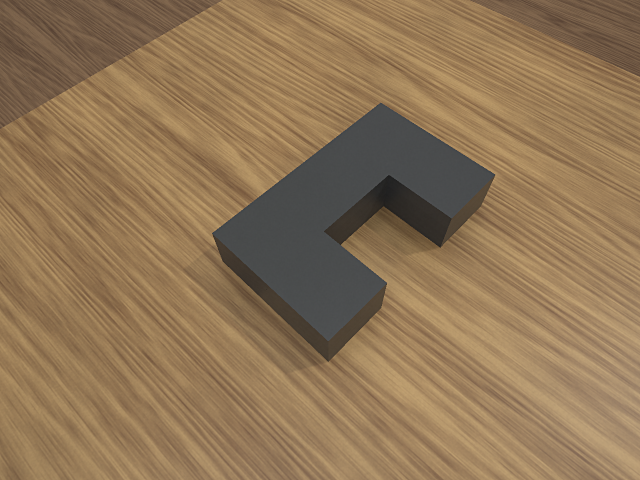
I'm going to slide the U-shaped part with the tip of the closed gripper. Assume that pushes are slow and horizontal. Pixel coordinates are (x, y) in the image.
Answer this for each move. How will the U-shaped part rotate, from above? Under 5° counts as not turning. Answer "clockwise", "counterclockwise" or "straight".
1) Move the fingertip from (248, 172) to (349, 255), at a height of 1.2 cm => counterclockwise
